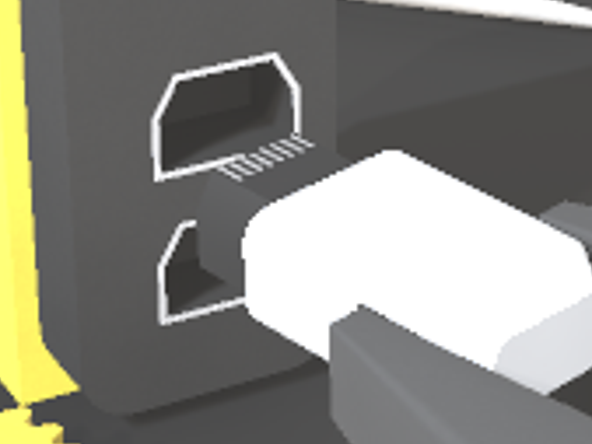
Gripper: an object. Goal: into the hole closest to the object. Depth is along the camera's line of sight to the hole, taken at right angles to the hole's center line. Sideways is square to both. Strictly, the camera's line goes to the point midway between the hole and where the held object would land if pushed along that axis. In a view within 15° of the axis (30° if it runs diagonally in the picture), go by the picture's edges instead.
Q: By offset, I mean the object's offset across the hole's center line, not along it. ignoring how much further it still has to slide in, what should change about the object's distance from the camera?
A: make it farther

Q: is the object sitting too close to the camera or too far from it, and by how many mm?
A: too close to the camera, 3.6 mm

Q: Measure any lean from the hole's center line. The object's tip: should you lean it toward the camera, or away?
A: away

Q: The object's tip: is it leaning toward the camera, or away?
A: toward

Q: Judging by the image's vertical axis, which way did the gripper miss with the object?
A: Down

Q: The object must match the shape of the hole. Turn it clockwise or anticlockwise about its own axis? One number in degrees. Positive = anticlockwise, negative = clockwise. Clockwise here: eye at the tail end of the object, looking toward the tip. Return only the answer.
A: -2

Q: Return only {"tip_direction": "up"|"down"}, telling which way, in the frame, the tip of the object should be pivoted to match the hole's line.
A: {"tip_direction": "up"}
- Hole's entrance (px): (226, 114)
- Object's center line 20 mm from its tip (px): (383, 263)
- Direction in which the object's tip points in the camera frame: [-0.72, -0.34, 0.60]
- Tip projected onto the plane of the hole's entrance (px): (180, 125)
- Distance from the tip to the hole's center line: 5.7 mm
